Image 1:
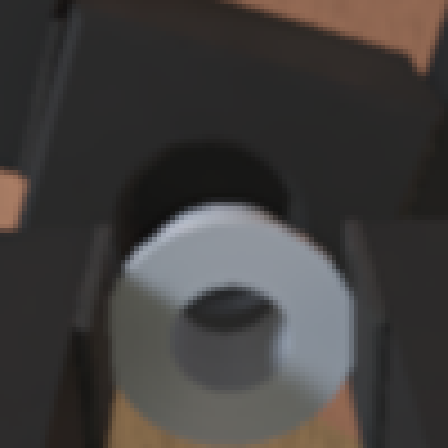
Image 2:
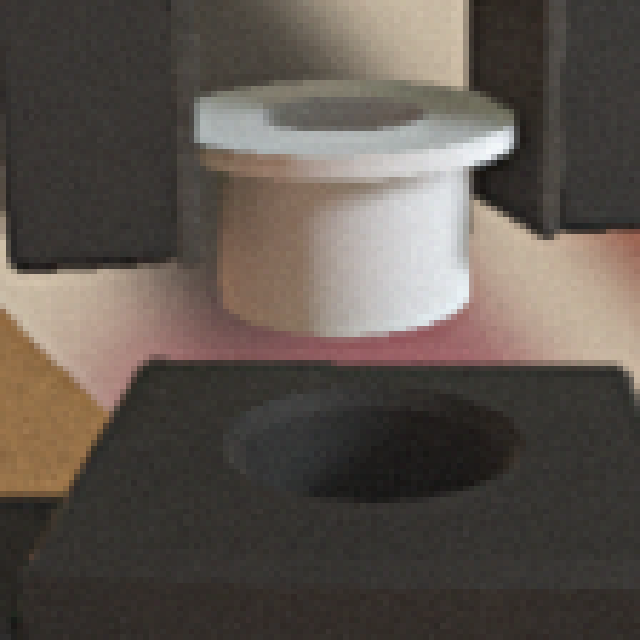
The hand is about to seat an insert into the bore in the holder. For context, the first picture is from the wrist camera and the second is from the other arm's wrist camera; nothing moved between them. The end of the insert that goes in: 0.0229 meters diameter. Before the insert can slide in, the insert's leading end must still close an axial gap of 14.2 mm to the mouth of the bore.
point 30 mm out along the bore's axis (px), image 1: (209, 329)
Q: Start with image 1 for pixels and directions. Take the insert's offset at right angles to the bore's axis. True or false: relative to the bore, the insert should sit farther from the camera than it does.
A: False
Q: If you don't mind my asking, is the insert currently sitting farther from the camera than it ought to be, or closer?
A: farther
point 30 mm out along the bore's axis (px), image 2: (373, 124)
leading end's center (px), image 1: (225, 284)
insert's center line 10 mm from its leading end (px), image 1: (228, 316)
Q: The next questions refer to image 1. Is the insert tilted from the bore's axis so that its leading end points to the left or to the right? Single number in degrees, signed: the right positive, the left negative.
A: -2
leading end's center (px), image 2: (345, 290)
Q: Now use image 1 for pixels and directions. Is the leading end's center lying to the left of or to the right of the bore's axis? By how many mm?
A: 2.2 mm right
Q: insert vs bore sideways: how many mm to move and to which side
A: 2.2 mm, left
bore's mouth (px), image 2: (373, 438)
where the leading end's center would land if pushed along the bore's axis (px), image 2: (346, 433)
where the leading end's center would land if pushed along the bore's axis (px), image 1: (225, 240)
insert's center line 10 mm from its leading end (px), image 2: (343, 186)
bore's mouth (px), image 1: (210, 228)
